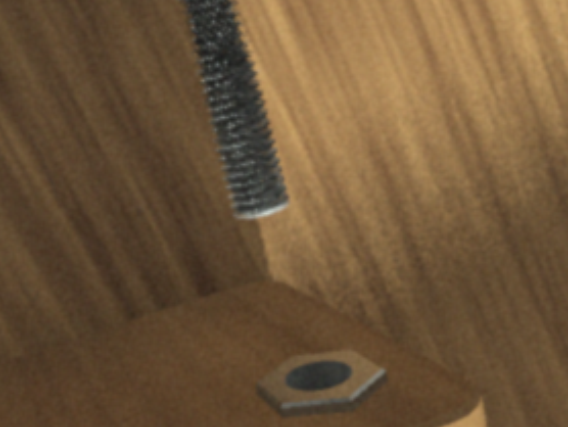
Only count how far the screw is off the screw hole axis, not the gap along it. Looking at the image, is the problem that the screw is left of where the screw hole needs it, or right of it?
It's left of it.

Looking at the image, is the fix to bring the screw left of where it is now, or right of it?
The fix is to bring it right.

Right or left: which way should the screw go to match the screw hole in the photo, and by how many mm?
Right, 2.7 mm

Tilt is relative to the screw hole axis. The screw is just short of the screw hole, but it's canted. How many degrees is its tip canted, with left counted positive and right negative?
-2°
